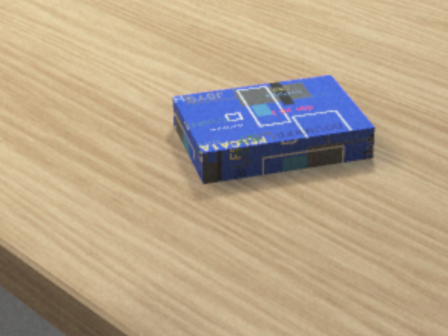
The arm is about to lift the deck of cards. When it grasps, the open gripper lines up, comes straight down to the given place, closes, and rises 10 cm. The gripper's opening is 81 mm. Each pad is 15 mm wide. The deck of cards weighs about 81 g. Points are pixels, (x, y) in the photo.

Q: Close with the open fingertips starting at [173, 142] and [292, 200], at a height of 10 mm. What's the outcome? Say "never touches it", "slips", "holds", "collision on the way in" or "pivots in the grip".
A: slips
